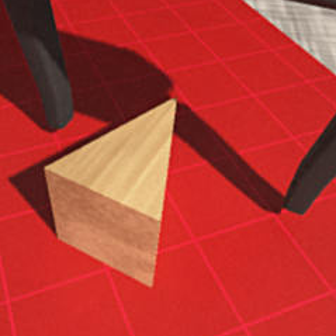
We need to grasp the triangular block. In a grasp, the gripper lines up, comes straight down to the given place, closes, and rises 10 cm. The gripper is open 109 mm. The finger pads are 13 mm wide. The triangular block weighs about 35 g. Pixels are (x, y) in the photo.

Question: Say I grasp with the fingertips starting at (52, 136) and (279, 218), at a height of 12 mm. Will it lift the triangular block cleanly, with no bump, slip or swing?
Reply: Yes
